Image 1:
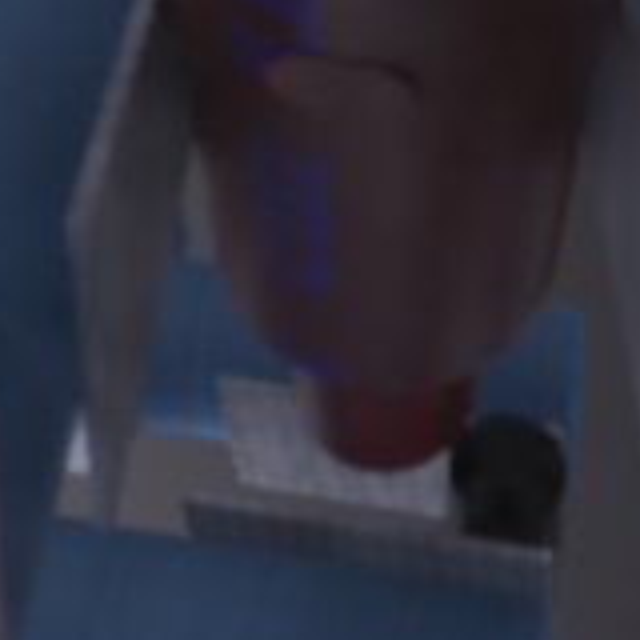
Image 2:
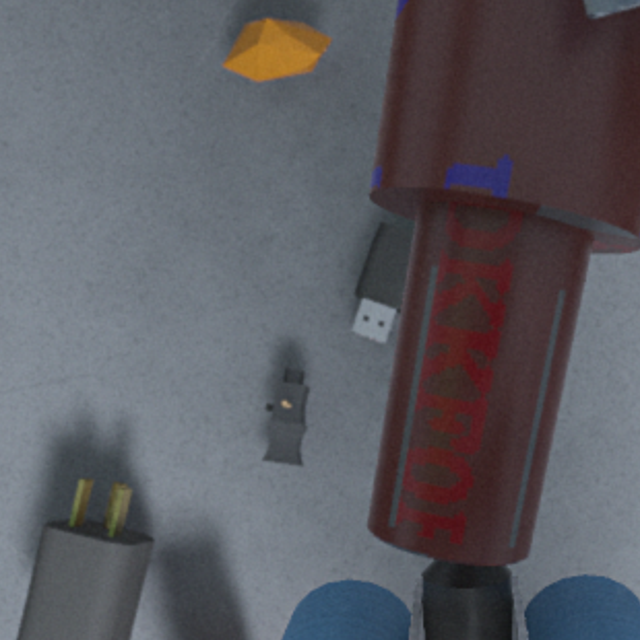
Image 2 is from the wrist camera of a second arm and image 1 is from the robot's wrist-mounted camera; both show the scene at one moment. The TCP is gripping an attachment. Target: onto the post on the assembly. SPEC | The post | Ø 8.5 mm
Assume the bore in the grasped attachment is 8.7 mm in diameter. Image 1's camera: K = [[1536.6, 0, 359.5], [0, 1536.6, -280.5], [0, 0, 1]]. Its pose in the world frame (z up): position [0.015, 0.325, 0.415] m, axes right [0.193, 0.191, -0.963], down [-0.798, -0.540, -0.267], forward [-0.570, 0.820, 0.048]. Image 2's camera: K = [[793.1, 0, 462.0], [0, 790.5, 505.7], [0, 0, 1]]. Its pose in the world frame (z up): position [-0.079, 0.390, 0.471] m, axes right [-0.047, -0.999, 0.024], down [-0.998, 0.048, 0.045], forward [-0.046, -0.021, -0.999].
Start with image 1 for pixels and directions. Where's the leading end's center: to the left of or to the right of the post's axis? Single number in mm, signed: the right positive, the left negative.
-9.1
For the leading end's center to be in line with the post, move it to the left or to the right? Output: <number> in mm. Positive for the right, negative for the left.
9.1
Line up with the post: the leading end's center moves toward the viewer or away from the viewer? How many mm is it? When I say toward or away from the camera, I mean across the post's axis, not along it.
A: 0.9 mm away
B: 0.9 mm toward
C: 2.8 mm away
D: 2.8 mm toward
D
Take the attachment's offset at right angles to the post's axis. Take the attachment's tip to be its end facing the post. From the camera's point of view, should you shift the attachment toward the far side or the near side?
The near side
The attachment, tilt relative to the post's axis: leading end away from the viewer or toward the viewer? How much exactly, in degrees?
away, 12°
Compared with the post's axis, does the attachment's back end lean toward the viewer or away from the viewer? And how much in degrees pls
toward, 12°
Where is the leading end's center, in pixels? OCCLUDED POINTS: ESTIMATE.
[383, 374]
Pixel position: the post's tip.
[509, 454]
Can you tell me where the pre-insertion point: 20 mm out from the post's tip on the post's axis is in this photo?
[523, 278]
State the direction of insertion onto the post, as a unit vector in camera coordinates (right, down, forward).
[0.01, 0.83, 0.56]
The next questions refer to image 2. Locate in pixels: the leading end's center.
[448, 540]
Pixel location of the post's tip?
[466, 554]
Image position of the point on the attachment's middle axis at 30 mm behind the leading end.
[518, 153]
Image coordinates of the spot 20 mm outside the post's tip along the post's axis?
[461, 337]
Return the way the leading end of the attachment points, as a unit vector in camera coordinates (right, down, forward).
[-0.18, 0.96, 0.19]
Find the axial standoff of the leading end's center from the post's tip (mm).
4.2 mm
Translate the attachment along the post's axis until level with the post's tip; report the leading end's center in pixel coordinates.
[449, 589]
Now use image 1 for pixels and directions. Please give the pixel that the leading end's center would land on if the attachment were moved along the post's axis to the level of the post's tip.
[383, 408]
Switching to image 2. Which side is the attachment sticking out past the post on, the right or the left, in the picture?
left
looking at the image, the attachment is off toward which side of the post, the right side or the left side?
the left side
